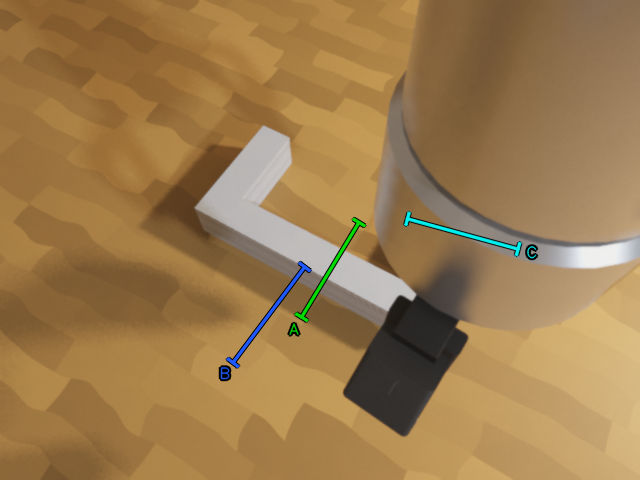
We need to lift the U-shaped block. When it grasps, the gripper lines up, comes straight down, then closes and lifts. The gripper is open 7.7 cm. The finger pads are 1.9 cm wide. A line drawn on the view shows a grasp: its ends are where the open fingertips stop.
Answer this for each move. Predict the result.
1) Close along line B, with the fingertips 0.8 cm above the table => A finger hits the U-shaped block on the way in.
